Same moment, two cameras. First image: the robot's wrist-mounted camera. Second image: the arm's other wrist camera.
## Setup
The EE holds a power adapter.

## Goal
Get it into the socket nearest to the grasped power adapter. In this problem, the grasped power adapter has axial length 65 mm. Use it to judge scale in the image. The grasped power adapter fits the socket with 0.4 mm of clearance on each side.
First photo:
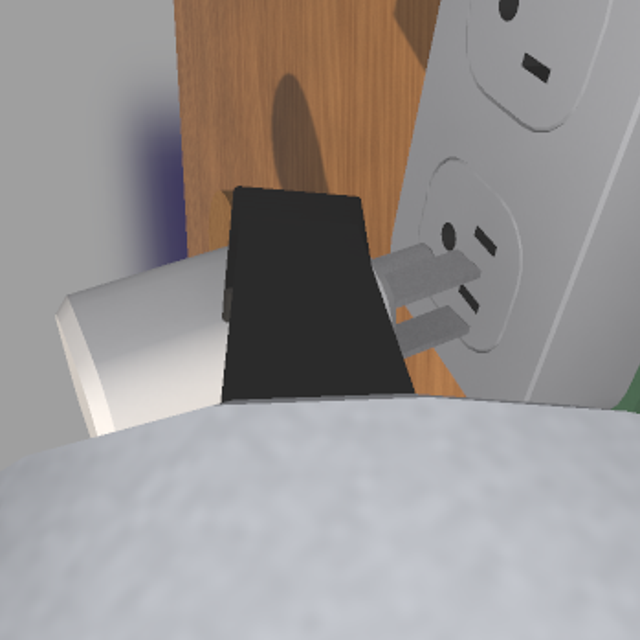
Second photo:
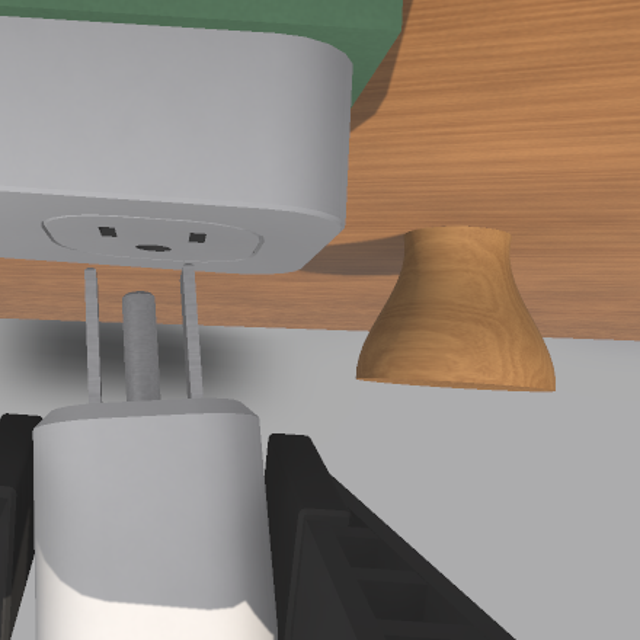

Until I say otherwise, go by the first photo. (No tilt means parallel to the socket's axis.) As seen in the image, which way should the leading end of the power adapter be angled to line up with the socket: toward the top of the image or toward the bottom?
bottom
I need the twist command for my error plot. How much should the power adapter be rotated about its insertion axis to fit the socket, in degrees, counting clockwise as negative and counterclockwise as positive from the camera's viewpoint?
2.1°
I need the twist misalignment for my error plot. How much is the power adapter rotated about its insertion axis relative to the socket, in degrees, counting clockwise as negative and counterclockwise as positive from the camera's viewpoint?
-2.1°
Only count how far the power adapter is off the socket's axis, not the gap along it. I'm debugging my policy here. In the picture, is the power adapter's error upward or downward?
Downward
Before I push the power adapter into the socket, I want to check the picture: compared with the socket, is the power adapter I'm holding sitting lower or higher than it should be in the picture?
lower
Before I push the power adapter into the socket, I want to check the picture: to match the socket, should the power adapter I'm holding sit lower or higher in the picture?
higher
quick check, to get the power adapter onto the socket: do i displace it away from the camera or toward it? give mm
away from the camera, 6.2 mm
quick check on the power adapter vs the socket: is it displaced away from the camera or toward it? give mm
toward the camera, 6.2 mm
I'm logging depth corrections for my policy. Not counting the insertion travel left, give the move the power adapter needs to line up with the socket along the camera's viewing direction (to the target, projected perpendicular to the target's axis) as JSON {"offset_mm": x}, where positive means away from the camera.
{"offset_mm": 6.2}
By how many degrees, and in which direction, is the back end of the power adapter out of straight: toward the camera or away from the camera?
2.6°, toward the camera
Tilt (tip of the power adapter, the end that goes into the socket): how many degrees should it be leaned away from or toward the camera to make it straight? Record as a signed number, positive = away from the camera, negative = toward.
-2.6°
